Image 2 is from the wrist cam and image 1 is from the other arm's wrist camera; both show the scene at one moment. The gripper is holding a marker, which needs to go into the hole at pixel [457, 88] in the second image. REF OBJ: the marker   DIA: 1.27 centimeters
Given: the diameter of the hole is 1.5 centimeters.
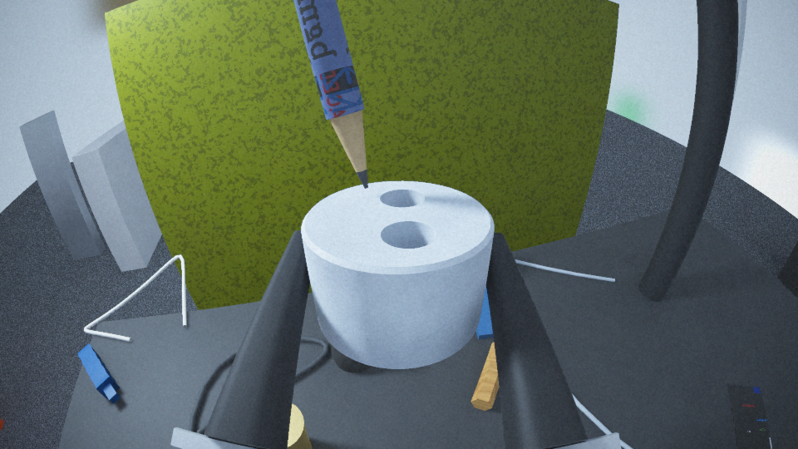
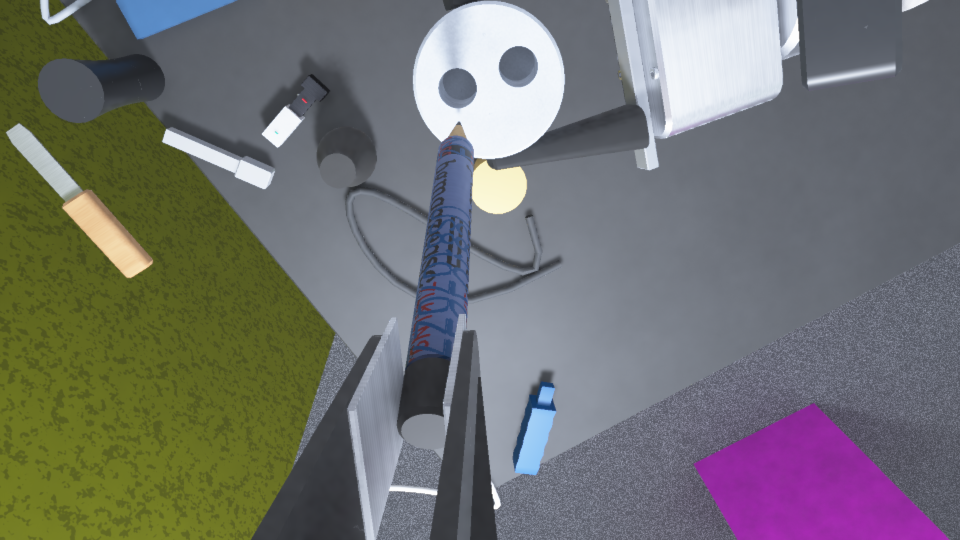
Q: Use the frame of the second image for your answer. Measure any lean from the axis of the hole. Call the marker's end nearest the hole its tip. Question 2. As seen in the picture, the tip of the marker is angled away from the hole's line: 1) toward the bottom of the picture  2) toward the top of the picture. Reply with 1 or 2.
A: 2

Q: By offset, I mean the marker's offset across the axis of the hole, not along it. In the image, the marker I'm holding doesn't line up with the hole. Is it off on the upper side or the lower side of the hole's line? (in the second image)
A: lower

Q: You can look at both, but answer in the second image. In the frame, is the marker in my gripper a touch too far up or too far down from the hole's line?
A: down

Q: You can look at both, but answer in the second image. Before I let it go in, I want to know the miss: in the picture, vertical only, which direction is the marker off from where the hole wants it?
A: Down
